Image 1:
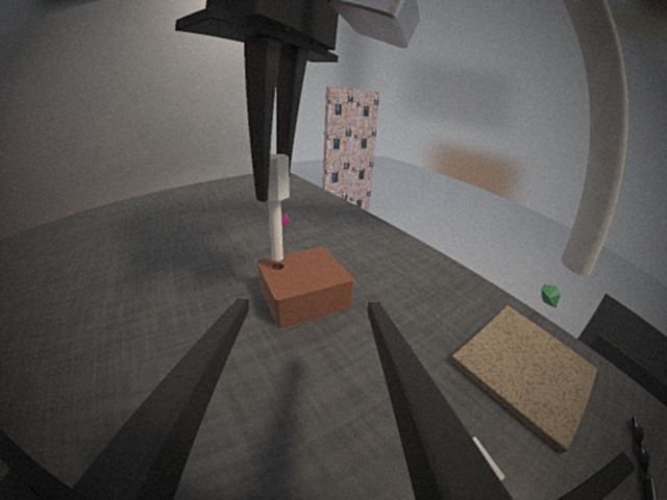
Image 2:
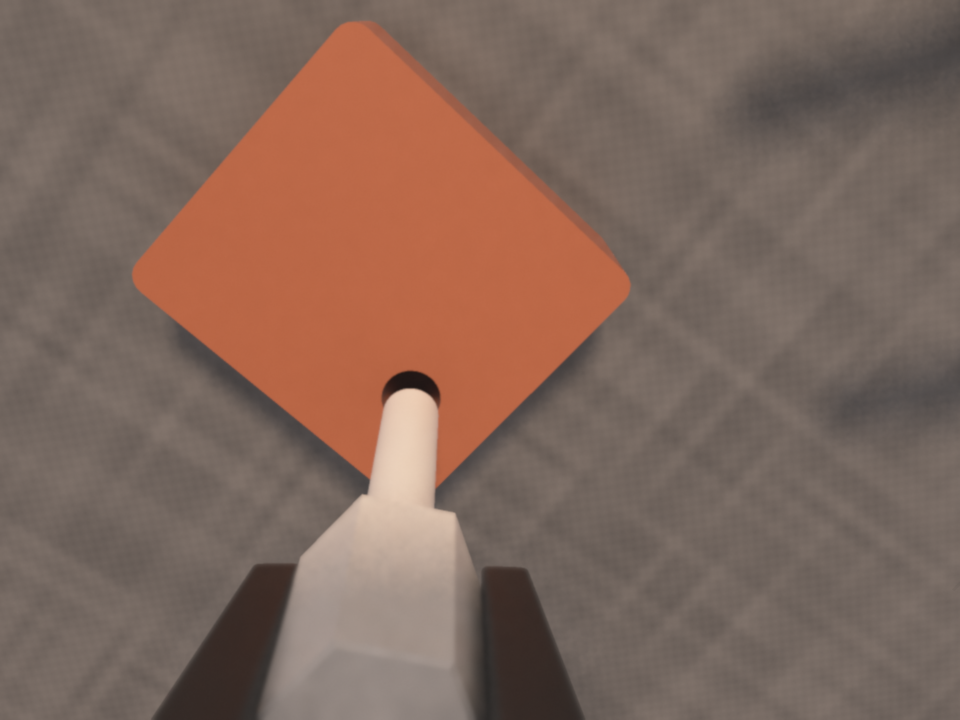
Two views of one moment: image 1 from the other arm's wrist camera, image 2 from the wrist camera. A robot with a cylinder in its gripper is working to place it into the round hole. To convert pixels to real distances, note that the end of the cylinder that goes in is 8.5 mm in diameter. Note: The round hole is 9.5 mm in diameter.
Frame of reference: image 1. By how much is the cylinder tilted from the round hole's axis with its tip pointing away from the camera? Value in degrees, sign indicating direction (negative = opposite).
0
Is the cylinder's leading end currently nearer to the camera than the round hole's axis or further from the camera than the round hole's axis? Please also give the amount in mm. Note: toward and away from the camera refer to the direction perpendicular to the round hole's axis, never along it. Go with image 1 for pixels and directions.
nearer, 0.4 mm
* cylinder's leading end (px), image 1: (277, 257)
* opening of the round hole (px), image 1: (278, 266)
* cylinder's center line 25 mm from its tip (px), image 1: (275, 227)
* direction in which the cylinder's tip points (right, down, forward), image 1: [-0.04, 0.87, 0.49]
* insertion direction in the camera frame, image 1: [-0.04, 0.87, 0.49]
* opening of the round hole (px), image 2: (411, 398)
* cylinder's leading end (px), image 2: (410, 414)
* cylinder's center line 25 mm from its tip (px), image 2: (402, 485)
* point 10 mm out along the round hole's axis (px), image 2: (408, 421)
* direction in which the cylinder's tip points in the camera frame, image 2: [-0.02, -0.32, 0.95]
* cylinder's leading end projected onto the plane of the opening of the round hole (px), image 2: (412, 396)
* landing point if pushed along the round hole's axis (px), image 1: (278, 266)
